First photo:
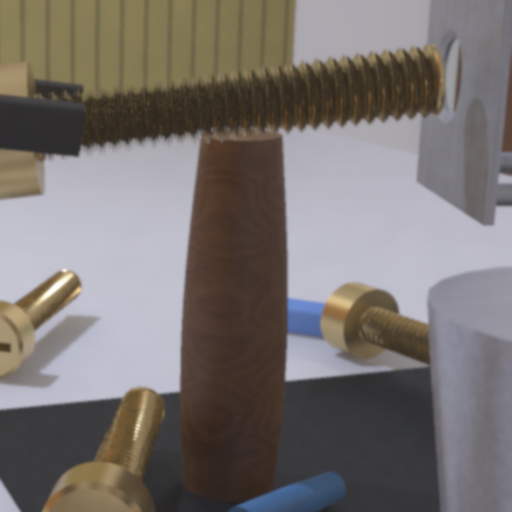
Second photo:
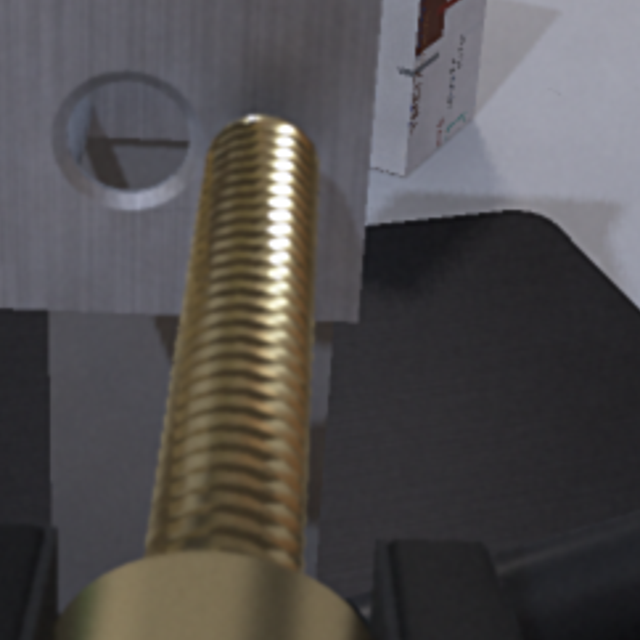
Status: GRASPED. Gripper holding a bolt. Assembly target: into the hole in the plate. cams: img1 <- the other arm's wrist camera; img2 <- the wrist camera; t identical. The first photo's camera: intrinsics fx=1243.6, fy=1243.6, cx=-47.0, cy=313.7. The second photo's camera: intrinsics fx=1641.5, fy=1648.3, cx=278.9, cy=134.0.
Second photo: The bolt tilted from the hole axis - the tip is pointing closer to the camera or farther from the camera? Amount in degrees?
6.7° closer
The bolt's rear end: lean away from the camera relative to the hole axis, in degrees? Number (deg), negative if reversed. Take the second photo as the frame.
6.7
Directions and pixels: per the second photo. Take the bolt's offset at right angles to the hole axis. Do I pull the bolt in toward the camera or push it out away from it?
Push it out away from the camera, 2 mm.
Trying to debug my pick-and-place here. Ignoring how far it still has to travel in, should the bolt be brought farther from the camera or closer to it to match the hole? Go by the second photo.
Farther
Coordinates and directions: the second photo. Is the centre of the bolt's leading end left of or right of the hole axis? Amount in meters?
0.019 m right
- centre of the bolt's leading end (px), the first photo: [437, 79]
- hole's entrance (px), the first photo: [447, 76]
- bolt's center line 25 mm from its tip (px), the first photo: [318, 94]
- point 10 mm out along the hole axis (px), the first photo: [402, 77]
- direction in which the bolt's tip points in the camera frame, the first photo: [0.98, -0.10, -0.16]
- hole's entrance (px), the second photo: [127, 141]
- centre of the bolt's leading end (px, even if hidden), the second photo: [262, 162]
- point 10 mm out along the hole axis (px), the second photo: [121, 172]
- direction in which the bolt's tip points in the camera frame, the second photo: [0.04, -0.51, 0.86]
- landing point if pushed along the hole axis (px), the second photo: [262, 139]
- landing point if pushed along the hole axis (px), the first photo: [473, 79]
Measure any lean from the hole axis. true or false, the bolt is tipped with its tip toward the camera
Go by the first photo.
true
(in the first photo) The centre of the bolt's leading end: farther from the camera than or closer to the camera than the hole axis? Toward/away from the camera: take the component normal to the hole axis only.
closer
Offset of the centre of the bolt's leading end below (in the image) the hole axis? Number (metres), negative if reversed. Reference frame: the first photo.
0.001
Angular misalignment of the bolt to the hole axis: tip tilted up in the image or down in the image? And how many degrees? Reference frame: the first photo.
6.3° up
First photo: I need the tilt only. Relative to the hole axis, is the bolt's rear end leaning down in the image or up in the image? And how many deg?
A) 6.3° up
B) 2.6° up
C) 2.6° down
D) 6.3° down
D
